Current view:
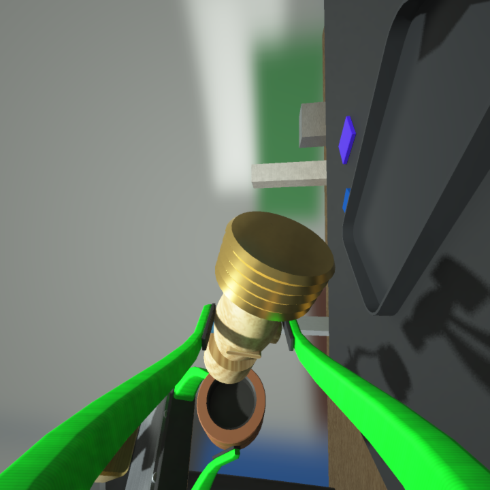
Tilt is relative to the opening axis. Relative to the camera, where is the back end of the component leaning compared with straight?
Away from the camera
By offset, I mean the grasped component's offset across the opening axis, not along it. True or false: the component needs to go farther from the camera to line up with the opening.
False
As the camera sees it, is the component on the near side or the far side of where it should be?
the far side
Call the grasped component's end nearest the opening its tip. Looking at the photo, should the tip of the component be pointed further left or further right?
It should be pointed further right.
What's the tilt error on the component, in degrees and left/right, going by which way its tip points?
17.5° left
